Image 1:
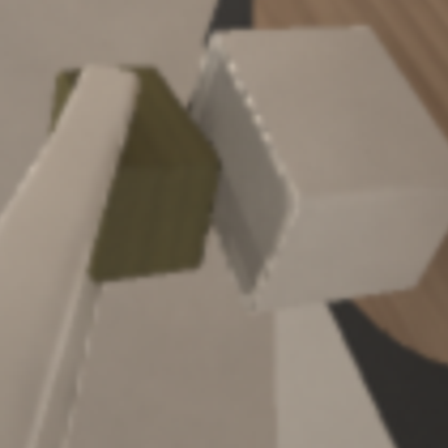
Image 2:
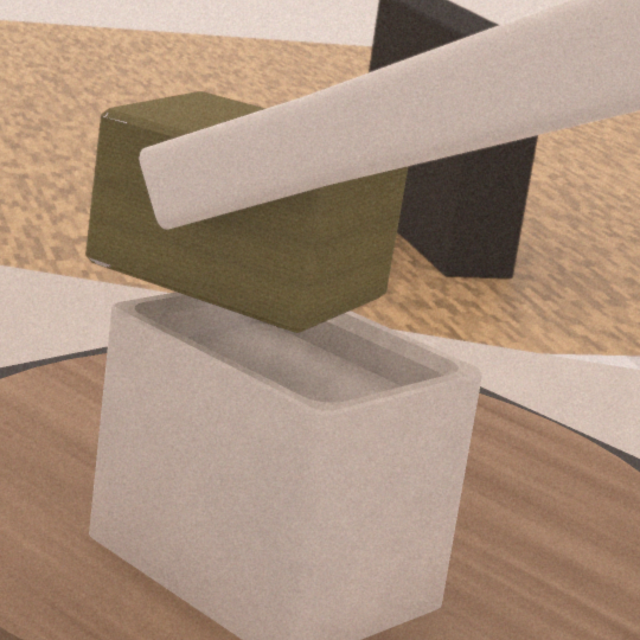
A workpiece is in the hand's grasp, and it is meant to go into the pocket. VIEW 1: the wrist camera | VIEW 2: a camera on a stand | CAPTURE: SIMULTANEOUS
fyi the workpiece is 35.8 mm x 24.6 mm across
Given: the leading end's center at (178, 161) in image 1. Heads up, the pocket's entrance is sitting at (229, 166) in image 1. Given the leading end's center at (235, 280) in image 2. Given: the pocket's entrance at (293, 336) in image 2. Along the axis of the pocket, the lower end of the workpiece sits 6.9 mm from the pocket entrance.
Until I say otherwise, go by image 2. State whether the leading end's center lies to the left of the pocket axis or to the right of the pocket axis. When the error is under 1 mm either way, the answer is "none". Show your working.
Leading end at (235, 280), pocket at (293, 336)
Gap along the axis ≈ 6.9 mm
Pushed straight in, it lands at (229, 326)
Its miss has a component of 65.0 px to the left
Scale that way ≈ 7.14 px/mm
Offset = 65.0 / 7.14 = 9.1 mm
So: left
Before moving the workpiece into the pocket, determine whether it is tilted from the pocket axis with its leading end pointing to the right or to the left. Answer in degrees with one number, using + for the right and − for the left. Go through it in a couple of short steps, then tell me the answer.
Leading end at (235, 280)
10 mm back along its center line: (245, 211)
If it were straight, that would be at (244, 211)
The difference has a component of 1.1 px to the right
At about 7.29 px/mm, that's 1.1 / 7.29 = 0.2 mm
Its back end leans asin(0.2 / 10) = 1° that way, so its leading end points to the left
So: -1
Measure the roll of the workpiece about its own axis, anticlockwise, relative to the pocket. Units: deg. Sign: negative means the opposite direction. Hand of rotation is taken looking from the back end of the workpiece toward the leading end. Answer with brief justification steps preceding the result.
Across its leading end, its midline runs from (137, 247) to (340, 314)
Matched to the pocket, that would run from (157, 243) to (321, 320)
So it's rolled about 15° anticlockwise
So: +15
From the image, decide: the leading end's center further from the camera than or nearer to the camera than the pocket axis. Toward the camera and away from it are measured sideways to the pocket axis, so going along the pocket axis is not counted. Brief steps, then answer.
Image 2: leading end at (235, 280), pocket at (293, 336)
Image 1: leading end at (178, 161), pocket at (229, 166)
Let g be the gap along the axis, d the offset away from image 2's camera, and s the offset to the right in image 2
s ≈ -9.1 mm
In image 2 it looks 6.7 mm out along the axis: 0.94 g + 0.34 d + 0.01 s = 6.7
In image 1 it looks -1.9 mm across the axis (down is positive): -0.99 d + 0.12 s = -1.9
Solving: g = 6.9 mm, d = 0.8 mm
So: further
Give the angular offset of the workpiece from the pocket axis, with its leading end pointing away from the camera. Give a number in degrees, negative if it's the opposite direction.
0
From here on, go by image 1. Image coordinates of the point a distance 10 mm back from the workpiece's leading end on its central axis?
(131, 165)
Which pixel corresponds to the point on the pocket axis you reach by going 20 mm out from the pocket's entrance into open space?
(131, 175)
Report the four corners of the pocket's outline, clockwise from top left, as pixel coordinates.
(214, 51), (285, 199), (245, 290), (184, 140)
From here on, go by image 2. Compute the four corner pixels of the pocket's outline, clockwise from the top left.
(140, 307), (269, 284), (453, 366), (322, 399)
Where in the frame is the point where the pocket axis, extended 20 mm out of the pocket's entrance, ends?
(312, 199)
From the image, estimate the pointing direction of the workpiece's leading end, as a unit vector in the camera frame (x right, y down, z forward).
[-0.13, 0.94, 0.31]
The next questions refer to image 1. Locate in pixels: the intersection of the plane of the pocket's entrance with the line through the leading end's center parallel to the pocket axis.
(210, 158)
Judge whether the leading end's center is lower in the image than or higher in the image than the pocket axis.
higher
